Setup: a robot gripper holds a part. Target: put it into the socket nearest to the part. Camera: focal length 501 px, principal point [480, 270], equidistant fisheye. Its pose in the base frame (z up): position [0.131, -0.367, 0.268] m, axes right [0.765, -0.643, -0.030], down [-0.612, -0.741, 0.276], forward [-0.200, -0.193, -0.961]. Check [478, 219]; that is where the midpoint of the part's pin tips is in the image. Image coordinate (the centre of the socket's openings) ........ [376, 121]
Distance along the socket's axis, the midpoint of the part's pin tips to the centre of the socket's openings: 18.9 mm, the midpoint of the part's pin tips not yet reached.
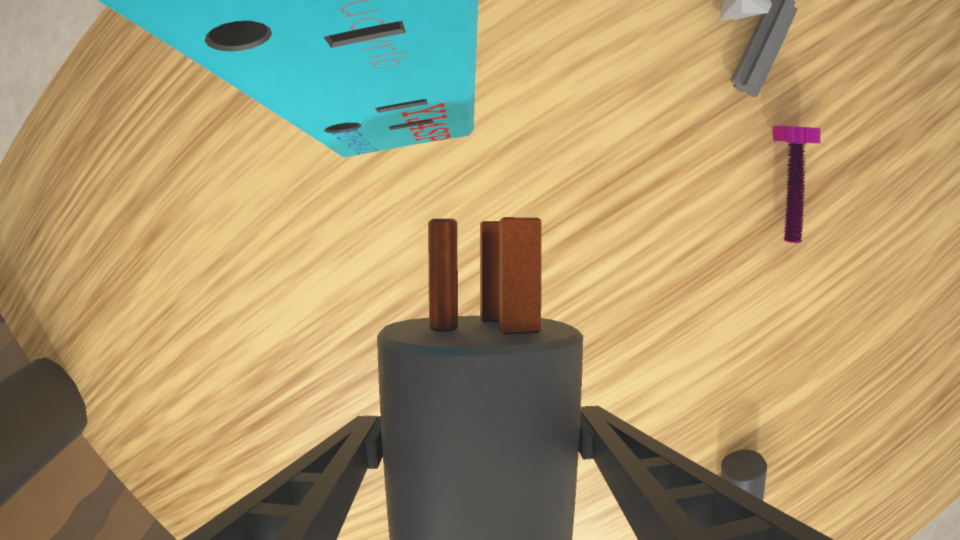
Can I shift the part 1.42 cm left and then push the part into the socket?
Not yet. Swing the part's tail end 9 degrees right, pivoting on its tip. Twist it 13 degrees counterclockwise, as seen from its tail end. Then make that move, and slide it straight in.

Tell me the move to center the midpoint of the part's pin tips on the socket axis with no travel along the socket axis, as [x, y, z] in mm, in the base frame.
[-11.9, 7.4, 1.8]

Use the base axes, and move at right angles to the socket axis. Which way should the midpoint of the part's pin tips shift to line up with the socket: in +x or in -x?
-x

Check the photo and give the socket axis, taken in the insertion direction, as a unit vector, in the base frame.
[0.50, 0.84, -0.21]

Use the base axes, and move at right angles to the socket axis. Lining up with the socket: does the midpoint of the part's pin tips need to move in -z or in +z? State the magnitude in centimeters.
0.18 cm +z

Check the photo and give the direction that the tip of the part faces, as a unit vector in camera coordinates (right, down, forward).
[0.00, -1.00, -0.05]

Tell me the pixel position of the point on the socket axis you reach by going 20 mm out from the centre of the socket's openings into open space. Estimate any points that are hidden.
[393, 239]

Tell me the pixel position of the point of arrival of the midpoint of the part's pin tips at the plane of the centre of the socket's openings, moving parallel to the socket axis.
[460, 107]

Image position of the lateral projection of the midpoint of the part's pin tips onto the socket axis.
[392, 232]

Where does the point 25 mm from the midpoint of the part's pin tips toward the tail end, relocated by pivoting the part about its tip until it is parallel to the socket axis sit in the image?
[501, 367]

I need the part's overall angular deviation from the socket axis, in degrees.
9
